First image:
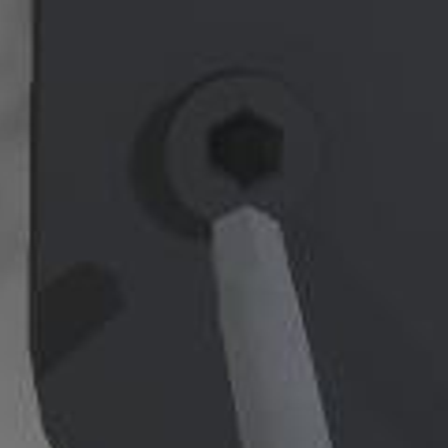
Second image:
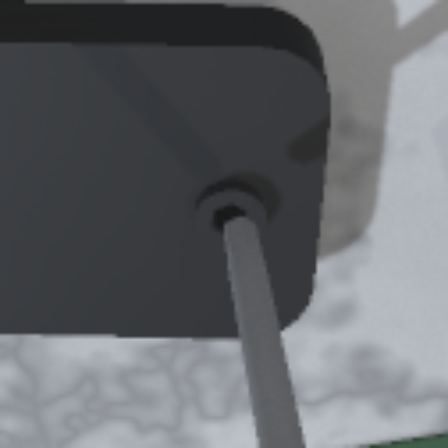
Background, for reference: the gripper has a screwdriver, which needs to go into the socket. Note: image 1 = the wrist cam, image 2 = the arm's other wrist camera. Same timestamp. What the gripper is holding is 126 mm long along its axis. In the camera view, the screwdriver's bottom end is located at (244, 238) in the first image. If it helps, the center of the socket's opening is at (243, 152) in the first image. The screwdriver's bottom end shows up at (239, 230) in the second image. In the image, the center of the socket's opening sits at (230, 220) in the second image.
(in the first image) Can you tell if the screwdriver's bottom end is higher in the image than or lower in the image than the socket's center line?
Lower
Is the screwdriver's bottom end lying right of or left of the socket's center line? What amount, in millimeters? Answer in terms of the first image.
Left, 1 mm
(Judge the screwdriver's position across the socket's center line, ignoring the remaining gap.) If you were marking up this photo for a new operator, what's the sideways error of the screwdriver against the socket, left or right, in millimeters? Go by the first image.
Left, 1 mm
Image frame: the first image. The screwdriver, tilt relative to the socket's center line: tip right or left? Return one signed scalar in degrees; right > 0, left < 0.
1.4
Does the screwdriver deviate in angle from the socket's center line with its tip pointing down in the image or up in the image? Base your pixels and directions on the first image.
Up
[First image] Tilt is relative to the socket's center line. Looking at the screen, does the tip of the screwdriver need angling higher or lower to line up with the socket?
Lower
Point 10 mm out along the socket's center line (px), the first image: (261, 183)
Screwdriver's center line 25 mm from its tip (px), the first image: (282, 426)
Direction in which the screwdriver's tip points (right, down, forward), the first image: [0.01, -0.36, 0.93]
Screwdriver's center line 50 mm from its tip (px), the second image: (279, 432)
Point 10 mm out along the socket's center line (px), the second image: (233, 263)
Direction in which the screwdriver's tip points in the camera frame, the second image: [0.01, -0.36, 0.93]
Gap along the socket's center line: 8 mm
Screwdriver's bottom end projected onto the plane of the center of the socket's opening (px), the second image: (237, 197)
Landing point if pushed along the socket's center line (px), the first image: (230, 211)
